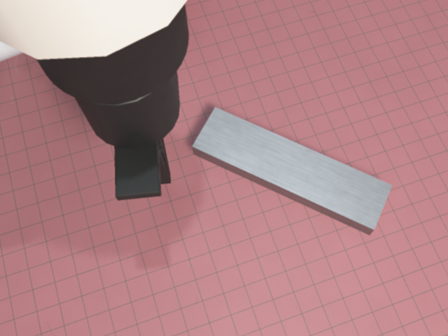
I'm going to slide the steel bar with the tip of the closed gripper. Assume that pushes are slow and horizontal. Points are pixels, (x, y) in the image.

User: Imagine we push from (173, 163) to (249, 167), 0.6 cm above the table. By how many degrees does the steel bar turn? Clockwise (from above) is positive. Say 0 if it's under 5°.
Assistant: 10
